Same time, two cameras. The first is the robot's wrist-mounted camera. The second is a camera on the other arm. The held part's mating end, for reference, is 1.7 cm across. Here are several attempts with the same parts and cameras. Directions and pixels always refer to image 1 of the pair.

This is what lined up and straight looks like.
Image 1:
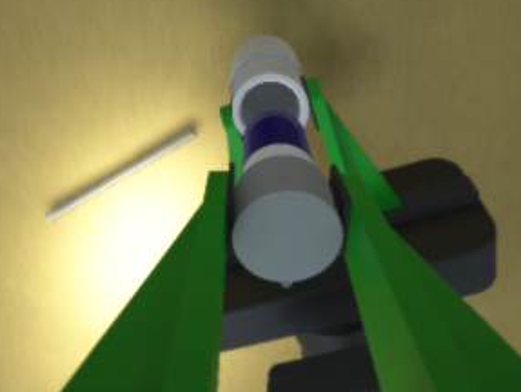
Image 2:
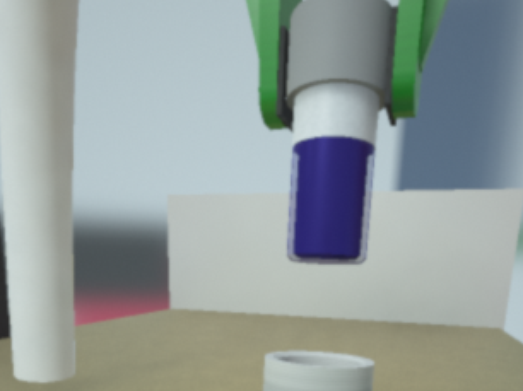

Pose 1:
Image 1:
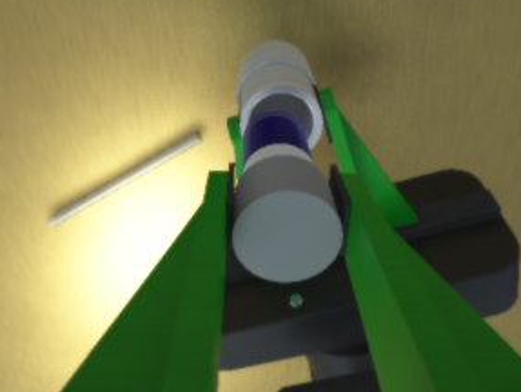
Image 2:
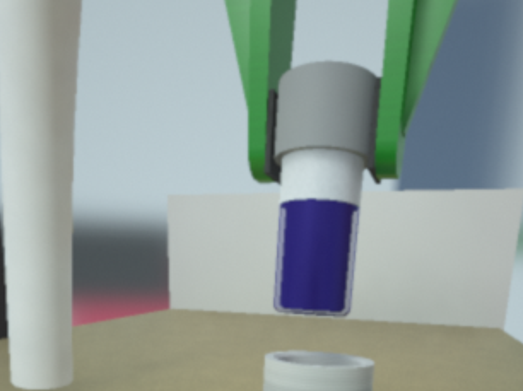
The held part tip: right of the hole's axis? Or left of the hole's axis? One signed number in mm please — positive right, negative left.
-2
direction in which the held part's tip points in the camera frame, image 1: [0.00, -0.42, 0.91]
